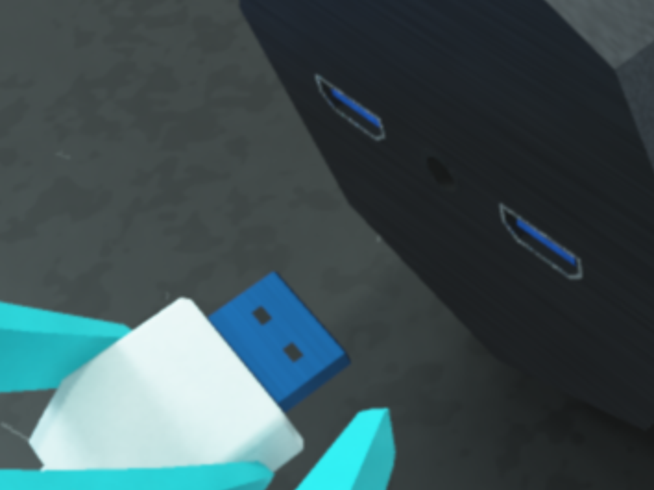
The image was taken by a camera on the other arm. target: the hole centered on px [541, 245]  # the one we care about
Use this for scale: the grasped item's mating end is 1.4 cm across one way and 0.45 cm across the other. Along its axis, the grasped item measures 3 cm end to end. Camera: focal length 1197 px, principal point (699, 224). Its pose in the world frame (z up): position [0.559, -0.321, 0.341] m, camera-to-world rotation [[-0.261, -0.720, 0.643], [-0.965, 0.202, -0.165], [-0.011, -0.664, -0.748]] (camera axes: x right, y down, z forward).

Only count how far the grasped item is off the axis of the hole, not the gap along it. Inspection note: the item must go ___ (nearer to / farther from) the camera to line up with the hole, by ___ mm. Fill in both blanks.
Farther from, 13 mm
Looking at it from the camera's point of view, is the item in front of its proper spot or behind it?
front
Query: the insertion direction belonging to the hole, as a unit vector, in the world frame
[0.56, -0.83, 0.00]
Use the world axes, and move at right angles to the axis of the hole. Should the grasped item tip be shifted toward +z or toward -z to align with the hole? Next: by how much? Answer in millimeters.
16 mm -z
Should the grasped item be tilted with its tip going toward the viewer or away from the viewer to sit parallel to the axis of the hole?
away
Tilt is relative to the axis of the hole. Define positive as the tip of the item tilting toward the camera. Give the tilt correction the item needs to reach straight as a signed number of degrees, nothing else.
-9
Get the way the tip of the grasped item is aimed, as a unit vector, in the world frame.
[0.46, -0.88, 0.11]
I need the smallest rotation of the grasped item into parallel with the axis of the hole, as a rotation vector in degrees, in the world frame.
[5, 3, 6]
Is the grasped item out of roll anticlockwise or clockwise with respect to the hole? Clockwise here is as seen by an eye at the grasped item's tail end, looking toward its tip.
clockwise
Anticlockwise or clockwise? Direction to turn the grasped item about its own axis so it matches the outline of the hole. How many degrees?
7° anticlockwise
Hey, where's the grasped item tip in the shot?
(315, 319)
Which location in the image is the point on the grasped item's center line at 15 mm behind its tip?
(198, 404)
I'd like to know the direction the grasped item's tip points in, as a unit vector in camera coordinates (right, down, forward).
[0.73, -0.58, 0.36]
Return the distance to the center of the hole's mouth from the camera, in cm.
16.4 cm
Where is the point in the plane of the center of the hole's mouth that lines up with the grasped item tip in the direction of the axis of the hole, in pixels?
(526, 162)
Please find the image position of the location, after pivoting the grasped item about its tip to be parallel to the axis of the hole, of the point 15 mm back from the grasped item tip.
(200, 405)
